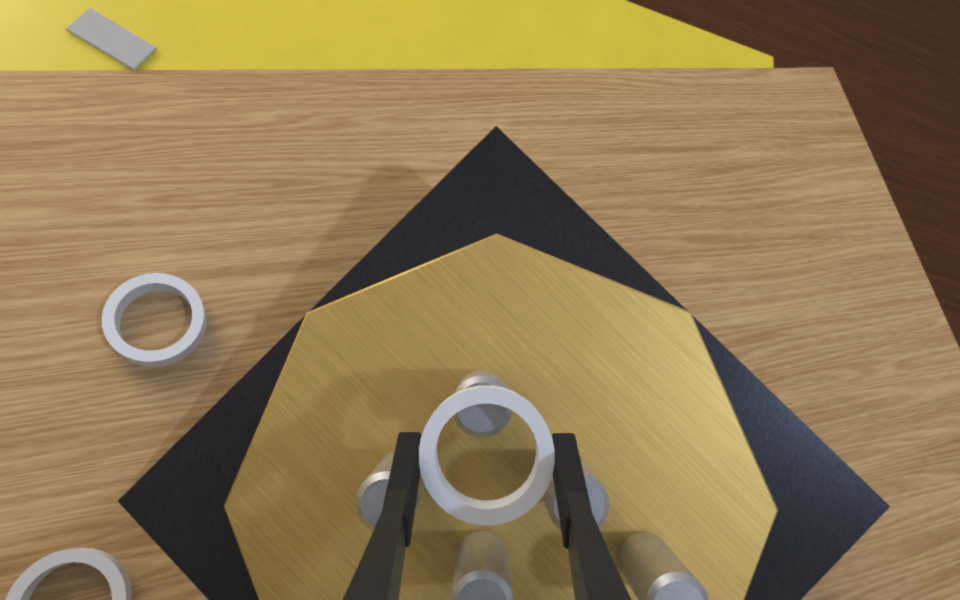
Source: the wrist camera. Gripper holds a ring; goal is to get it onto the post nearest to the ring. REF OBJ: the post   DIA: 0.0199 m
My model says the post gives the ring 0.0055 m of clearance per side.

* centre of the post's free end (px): [481, 407]
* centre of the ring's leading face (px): [486, 450]
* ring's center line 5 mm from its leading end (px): [486, 453]
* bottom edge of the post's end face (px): [481, 432]
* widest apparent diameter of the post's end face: 50 px
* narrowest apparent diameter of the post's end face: 49 px
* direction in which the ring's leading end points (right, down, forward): [0.03, 0.07, 1.00]
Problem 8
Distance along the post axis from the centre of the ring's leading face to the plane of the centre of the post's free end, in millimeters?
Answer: Can't tell exactly from nearly end-on: roughly 0 to 16 mm. A look from the side would settle it.
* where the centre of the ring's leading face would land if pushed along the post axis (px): [486, 447]
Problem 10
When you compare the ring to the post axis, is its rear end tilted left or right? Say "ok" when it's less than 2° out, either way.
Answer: ok
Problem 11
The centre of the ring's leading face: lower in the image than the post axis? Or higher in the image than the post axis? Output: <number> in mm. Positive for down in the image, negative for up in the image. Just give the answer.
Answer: 13
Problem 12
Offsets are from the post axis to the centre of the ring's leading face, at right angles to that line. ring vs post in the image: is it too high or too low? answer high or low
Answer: low
